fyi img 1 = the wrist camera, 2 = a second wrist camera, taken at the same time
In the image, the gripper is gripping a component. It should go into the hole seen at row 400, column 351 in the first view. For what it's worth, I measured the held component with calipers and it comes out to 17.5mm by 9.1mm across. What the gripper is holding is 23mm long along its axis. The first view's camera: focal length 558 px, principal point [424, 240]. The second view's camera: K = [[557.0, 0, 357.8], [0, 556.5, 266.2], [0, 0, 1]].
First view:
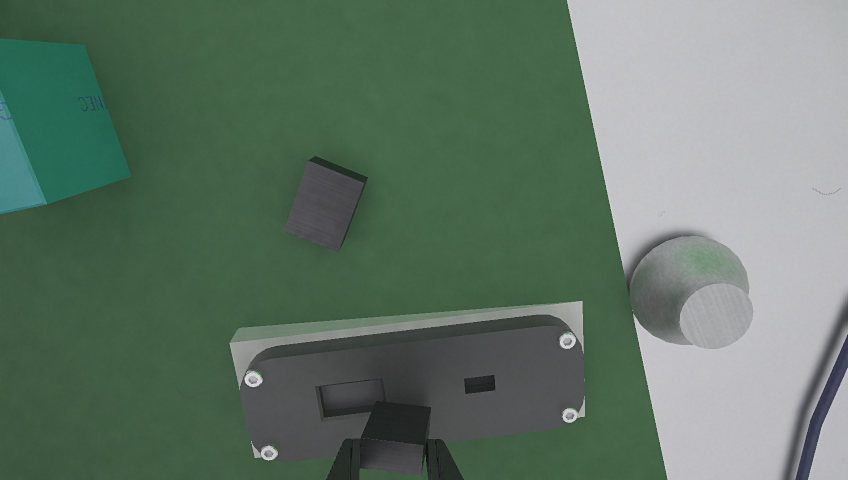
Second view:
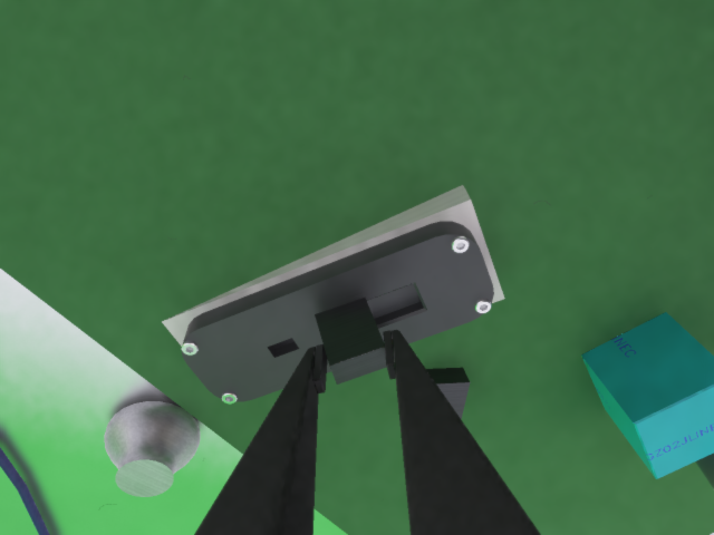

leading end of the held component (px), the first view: [402, 417]
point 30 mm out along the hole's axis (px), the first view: [344, 462]
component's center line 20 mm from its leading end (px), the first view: [392, 450]
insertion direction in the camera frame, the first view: [-0.06, -0.28, 0.96]
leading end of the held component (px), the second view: [343, 315]
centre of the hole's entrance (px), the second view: [391, 307]
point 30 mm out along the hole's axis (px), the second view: [403, 369]
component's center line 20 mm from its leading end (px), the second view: [358, 358]
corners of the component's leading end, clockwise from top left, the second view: [314, 314], [365, 297], [370, 316], [321, 333]
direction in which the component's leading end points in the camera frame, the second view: [-0.25, -0.59, 0.77]
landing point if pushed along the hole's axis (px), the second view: [342, 309]
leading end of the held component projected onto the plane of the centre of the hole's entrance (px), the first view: [402, 411]
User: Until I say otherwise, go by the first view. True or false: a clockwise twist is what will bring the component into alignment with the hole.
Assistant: False
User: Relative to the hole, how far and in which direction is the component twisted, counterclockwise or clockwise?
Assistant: It's twisted 10° clockwise.
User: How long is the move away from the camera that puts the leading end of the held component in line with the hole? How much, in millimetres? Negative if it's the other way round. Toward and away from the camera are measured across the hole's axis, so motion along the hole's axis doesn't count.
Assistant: -4
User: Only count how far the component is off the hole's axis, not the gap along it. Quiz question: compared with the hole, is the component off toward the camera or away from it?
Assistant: Away from it
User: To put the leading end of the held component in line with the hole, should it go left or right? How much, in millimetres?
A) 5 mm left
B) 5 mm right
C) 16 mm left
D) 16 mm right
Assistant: C
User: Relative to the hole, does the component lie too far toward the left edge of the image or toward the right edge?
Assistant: It lies too far toward the right edge.
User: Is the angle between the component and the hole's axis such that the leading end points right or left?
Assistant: right
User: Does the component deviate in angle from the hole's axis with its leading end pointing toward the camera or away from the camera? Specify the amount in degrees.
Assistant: away, 7°
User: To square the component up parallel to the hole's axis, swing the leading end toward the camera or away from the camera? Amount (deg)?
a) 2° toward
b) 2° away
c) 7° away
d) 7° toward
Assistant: d
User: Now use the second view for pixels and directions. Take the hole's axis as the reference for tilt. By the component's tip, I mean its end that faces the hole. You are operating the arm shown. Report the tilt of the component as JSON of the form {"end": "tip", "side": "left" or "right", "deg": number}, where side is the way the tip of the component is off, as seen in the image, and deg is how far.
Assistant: {"end": "tip", "side": "left", "deg": 10}
